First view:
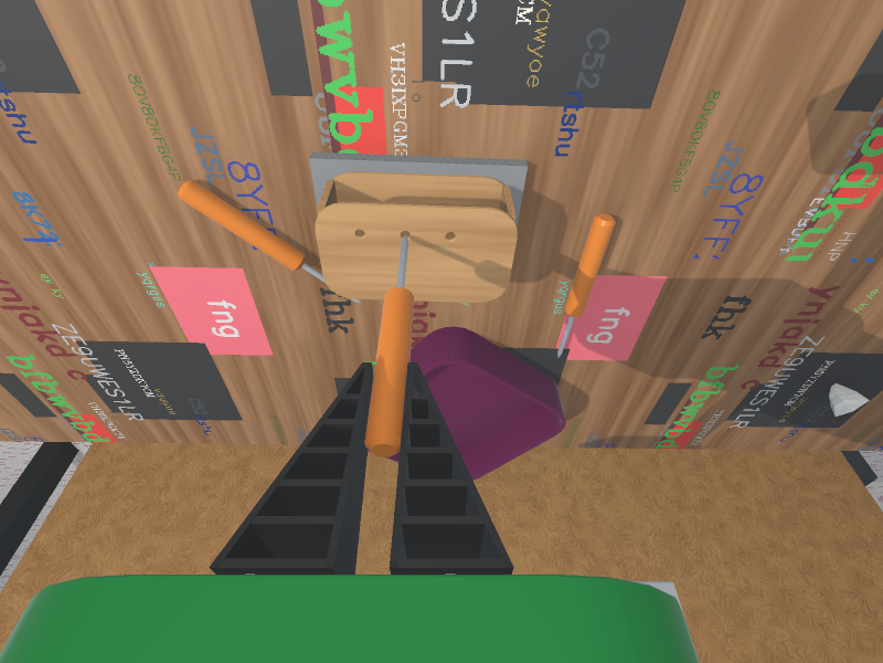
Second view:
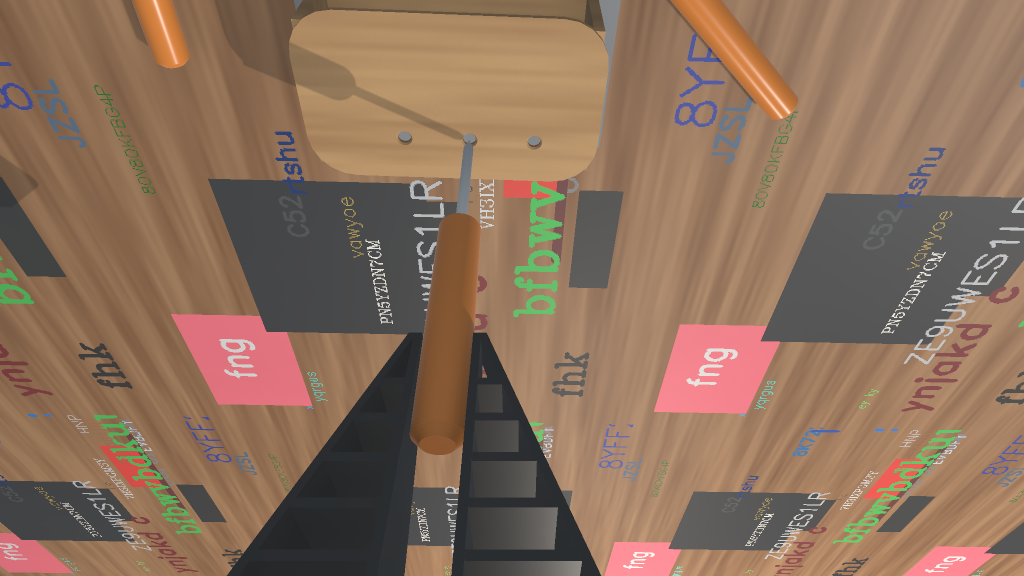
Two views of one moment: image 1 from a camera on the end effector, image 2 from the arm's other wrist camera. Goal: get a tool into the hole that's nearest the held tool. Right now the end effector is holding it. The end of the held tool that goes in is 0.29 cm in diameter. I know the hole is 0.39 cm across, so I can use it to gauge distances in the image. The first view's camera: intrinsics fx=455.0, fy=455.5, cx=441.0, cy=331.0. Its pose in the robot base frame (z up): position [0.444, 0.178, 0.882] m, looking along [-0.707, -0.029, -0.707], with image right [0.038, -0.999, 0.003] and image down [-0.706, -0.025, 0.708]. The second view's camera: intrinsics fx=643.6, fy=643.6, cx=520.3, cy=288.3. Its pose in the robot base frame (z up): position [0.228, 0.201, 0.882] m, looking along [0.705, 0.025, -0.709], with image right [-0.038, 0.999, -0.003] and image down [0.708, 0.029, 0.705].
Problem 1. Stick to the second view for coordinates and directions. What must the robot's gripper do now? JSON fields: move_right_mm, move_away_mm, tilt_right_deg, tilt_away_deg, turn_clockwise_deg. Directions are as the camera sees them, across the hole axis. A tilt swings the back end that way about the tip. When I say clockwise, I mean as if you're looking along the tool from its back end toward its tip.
{"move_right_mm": 0.0, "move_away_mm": -0.2, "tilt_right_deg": 0, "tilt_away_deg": 0, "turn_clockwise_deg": 0}
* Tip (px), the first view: [405, 235]
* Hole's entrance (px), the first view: [405, 235]
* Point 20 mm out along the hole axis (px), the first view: [403, 263]
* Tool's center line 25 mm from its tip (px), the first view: [402, 270]
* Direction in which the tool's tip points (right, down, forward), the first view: [0.00, -0.71, 0.71]
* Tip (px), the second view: [469, 141]
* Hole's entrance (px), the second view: [469, 140]
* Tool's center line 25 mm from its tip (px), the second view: [464, 190]
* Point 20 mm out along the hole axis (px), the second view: [464, 179]
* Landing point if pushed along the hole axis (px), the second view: [469, 140]
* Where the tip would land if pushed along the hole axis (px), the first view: [405, 235]
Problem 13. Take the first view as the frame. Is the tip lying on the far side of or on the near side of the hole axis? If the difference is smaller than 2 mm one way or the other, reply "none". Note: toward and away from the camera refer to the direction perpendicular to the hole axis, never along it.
none
